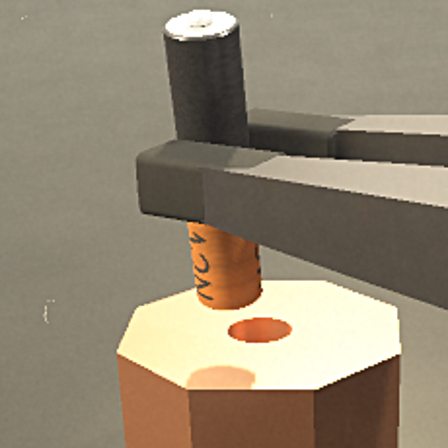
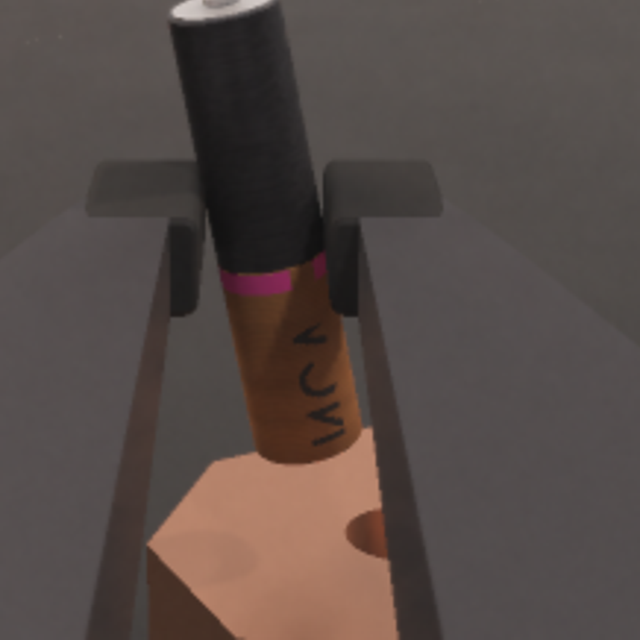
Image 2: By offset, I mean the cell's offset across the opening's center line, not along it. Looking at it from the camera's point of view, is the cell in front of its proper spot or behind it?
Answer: front

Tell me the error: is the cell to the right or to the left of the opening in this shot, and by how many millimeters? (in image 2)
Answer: To the left, 9.0 millimeters

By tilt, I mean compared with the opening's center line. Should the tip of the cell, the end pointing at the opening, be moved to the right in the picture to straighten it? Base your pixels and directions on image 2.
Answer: No

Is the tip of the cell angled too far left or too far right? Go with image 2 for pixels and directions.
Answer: Too far right

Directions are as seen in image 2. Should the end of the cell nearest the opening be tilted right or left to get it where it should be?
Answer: left

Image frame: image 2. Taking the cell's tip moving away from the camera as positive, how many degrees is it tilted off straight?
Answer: 4°

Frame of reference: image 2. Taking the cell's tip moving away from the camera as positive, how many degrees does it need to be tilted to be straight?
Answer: -4°
